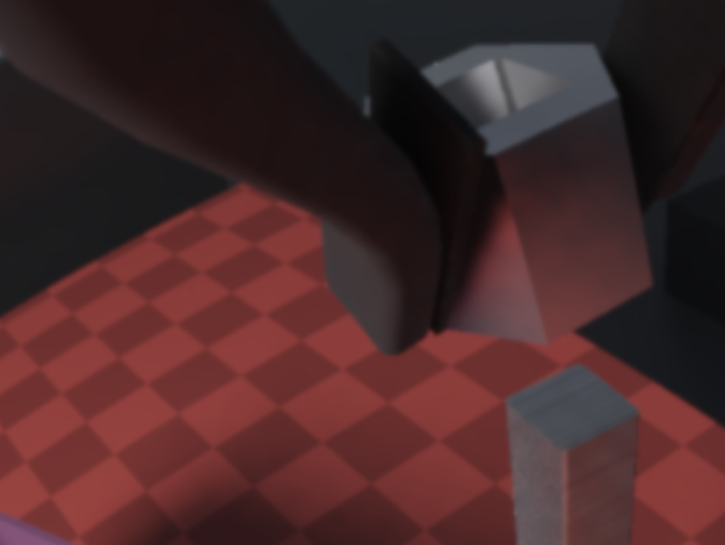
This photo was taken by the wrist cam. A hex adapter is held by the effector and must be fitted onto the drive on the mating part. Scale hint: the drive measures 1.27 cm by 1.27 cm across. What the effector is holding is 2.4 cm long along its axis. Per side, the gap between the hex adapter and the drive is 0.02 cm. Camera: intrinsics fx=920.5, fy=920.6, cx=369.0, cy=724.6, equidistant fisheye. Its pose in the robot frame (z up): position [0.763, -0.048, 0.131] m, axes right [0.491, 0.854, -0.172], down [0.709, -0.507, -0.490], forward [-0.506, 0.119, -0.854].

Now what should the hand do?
Tilt the hex adapter's rear end 9° right and 3° away from the camera, pivoting on its leading end. Roll it 2° counterclockwise, as seen from its rear end. Shift the hex adapter 3.7 mm right and 1.9 mm towards the camera. Then push it straight on.

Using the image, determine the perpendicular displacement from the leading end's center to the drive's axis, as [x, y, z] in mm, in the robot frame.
[3.7, 1.9, 0.0]

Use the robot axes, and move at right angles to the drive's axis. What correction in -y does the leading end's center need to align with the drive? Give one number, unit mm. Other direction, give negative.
-1.9

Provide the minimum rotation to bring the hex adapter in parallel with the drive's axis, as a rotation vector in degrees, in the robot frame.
[-9, 3, 0]

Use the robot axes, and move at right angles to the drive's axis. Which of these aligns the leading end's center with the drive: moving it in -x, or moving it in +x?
+x

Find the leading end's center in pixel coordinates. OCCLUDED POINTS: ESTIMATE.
(535, 271)

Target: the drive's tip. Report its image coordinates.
(572, 405)

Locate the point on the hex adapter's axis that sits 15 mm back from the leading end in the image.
(504, 162)

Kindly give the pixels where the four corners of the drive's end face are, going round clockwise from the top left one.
(502, 399), (579, 362), (642, 412), (563, 452)

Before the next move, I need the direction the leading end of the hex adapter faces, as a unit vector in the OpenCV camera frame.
[0.33, 0.44, 0.84]

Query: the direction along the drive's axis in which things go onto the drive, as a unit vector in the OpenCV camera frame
[0.17, 0.49, 0.85]

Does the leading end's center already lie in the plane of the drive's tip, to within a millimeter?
No

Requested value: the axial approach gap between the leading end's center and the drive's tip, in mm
19.4

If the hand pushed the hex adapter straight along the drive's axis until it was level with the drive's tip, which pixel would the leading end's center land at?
(542, 396)

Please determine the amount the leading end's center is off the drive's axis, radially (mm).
4.2
